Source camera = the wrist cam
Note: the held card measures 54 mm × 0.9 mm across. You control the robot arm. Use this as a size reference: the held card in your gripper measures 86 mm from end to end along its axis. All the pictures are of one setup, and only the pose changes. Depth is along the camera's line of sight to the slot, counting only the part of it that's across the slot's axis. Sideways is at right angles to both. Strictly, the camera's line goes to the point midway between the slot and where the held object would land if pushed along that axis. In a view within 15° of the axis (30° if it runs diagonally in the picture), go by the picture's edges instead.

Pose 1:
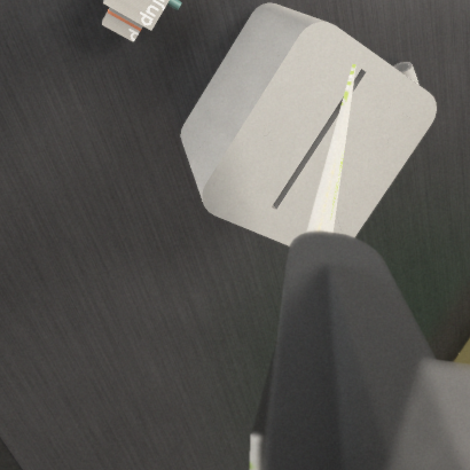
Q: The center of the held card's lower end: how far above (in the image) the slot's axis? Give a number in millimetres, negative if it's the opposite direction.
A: 2.0
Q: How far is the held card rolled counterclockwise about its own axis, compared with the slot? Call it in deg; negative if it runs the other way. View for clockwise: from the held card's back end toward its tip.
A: 32
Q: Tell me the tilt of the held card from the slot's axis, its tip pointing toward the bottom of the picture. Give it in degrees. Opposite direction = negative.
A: -29
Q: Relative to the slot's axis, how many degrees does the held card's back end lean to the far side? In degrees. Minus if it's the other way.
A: -17
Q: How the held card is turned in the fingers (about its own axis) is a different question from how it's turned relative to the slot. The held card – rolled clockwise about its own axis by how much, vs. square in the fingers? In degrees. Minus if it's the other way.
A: -4
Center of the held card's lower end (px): [342, 154]

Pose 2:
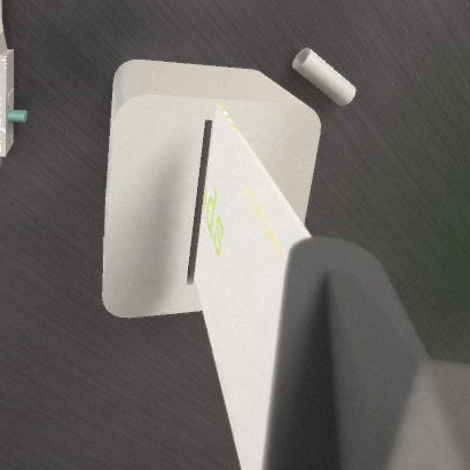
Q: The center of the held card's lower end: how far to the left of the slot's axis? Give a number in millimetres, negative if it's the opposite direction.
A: -3.2
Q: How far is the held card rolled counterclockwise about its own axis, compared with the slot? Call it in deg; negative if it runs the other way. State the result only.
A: 0
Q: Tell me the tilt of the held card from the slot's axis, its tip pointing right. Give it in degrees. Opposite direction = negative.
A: 1
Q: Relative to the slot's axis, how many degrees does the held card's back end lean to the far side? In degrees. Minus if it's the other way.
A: 2
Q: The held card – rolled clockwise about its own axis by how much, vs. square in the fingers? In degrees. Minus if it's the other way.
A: 0
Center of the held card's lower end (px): [206, 194]

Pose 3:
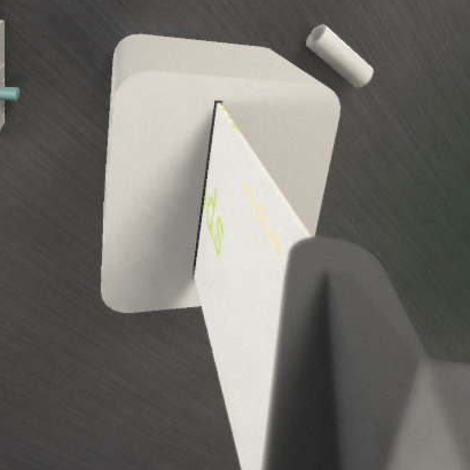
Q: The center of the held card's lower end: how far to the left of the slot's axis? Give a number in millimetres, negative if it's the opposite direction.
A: 0.0
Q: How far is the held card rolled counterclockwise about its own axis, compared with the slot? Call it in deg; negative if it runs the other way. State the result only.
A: 0
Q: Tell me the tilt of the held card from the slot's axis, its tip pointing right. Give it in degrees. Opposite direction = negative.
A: 0
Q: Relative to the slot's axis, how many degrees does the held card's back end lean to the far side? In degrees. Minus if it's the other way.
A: 0
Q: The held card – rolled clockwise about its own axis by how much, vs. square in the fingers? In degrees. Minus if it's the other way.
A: 0
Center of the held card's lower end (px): [206, 194]

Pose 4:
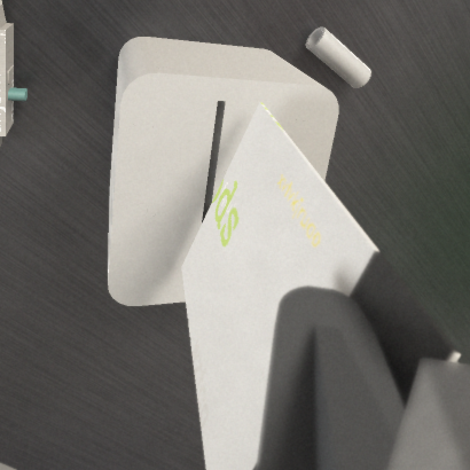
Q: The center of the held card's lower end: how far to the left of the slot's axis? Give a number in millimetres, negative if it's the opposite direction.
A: -3.3
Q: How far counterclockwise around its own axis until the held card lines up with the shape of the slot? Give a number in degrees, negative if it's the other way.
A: 17
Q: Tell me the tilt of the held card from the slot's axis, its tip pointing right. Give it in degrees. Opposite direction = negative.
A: 3
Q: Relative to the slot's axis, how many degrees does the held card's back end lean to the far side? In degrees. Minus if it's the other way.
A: -1
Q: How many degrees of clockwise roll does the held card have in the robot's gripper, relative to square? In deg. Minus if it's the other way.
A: 17
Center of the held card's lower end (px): [220, 187]

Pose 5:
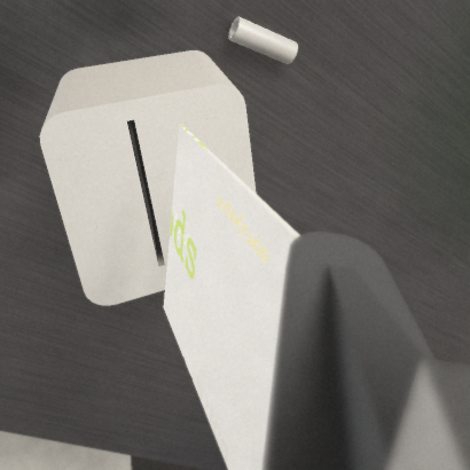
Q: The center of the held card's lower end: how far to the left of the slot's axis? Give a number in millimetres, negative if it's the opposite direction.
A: -6.1
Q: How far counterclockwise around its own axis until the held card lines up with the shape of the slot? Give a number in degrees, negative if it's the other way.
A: 15
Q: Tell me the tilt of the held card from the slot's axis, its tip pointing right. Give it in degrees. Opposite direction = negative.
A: -9
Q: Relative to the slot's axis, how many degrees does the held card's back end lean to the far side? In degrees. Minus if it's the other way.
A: -3
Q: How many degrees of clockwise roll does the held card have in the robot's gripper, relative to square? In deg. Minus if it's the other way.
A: 0
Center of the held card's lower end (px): [172, 219]
